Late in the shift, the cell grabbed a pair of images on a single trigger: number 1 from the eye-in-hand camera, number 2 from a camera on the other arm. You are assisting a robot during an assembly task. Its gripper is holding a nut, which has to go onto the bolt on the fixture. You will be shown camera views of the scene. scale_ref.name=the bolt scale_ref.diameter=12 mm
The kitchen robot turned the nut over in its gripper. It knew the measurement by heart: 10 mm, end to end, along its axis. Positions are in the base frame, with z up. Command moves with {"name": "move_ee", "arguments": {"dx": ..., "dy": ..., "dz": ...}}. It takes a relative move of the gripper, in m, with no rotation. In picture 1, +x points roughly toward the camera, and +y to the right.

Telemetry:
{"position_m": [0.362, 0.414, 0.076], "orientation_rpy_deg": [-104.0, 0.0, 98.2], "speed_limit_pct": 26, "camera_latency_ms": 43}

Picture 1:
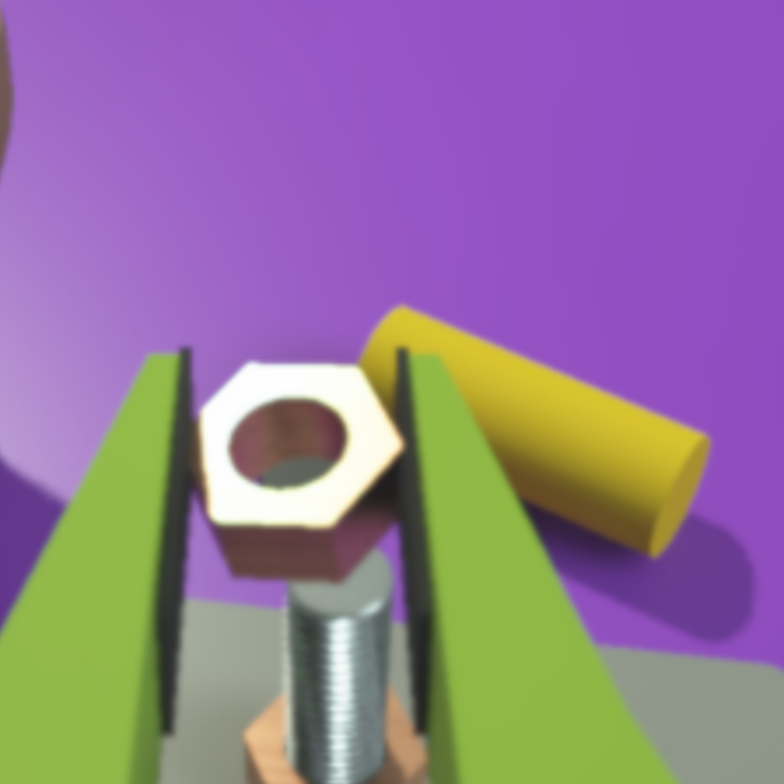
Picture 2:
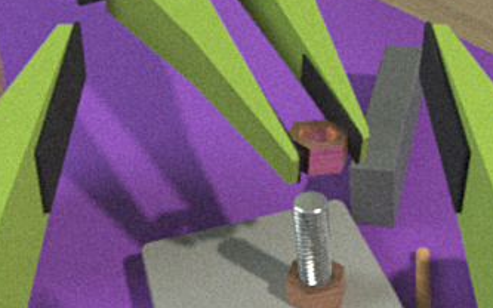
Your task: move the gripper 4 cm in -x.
{"name": "move_ee", "arguments": {"dx": -0.040, "dy": 0.000, "dz": 0.000}}
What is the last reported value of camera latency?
43 ms
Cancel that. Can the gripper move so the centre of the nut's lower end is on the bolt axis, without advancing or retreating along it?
{"name": "move_ee", "arguments": {"dx": -0.003, "dy": 0.004, "dz": 0.000}}
